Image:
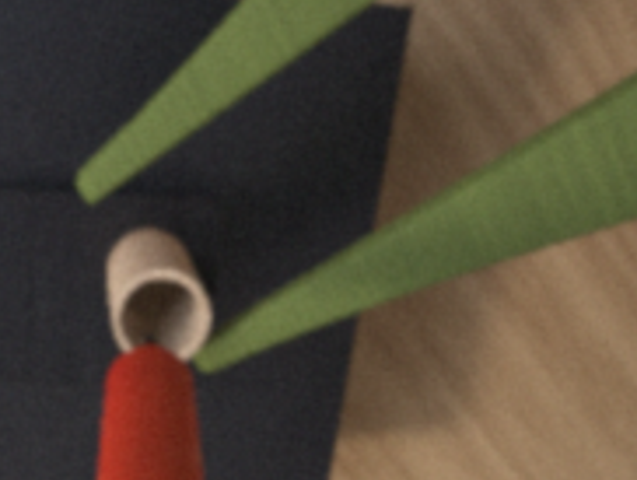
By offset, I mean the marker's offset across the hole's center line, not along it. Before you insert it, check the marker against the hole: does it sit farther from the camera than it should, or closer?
Closer
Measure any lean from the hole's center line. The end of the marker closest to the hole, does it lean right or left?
It leans right.
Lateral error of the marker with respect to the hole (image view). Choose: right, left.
Left
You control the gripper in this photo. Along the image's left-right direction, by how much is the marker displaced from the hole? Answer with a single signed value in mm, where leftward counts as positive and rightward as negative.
+3.3 mm
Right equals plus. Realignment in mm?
3.3 mm
